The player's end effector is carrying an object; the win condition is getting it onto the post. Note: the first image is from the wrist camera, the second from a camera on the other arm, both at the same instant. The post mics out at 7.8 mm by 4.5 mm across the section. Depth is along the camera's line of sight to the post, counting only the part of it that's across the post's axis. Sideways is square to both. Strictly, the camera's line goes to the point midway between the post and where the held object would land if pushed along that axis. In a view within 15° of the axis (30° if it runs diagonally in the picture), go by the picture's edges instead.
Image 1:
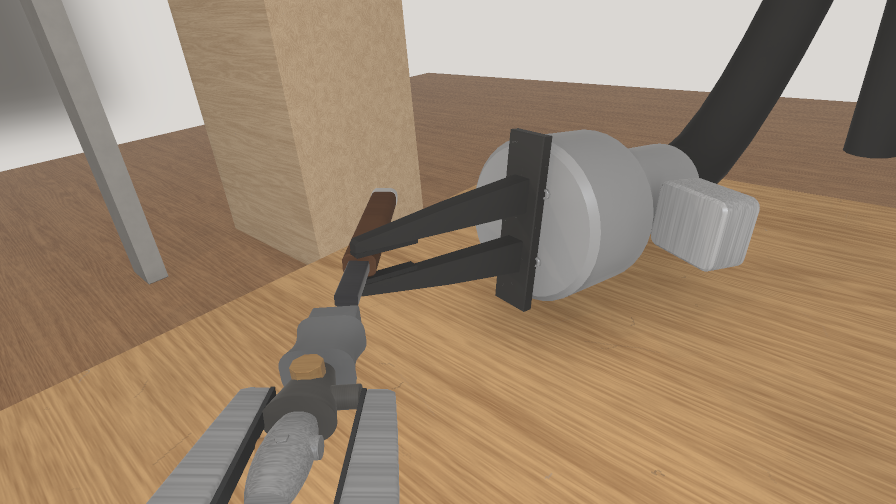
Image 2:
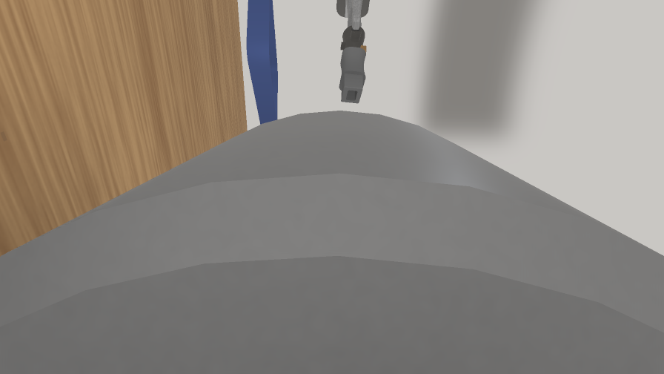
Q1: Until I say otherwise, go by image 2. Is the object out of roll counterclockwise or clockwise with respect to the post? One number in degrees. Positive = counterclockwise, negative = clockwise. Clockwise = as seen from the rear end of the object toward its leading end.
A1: 5
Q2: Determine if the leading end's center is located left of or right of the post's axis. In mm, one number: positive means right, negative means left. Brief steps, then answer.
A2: Leading end at (351, 95), post at (338, 136)
Gap along the axis ≈ 23.1 mm
Pushed straight on, it lands at (352, 133)
Its miss has a component of 13.5 px right
Scale that way ≈ 1.97 px/mm
Offset = 13.5 / 1.97 = 6.9 mm
=> 6.9
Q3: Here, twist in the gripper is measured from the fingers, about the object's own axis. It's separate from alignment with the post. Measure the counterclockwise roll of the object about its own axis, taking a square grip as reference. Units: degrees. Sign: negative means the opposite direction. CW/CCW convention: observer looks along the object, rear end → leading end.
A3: 5
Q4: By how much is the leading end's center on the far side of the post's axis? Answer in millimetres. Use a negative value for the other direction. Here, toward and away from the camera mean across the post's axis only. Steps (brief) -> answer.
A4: Image 2: leading end at (351, 95), post at (338, 136)
Image 1: leading end at (338, 321), post at (346, 300)
Let g be the gap along the axis, d the offset away from image 2's camera, and s the offset to the right in image 2
s ≈ 6.8 mm
In image 2 it looks 21.2 mm out along the axis: 0.86 g - 0.5 d + 0.01 s = 21.2
In image 1 it looks 0.0 mm across the axis (right is positive): -0.95 d - 0.31 s = 0.0
Solving: g = 23.3 mm, d = -2.2 mm
=> -2.2
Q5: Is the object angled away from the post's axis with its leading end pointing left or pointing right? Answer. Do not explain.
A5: Left
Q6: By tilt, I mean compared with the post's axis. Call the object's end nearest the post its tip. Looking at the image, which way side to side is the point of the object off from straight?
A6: Left
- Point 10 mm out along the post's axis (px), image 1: (340, 316)
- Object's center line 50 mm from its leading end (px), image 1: (285, 455)
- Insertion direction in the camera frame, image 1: [0.00, -0.41, 0.91]
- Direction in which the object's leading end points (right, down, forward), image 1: [-0.01, -0.37, 0.93]
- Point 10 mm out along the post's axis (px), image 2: (338, 119)
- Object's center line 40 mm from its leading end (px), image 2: (353, 37)
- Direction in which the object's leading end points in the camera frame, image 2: [-0.05, 0.93, -0.36]
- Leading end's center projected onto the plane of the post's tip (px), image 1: (352, 282)
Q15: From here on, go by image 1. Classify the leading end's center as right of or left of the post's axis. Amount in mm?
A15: 0.0 mm
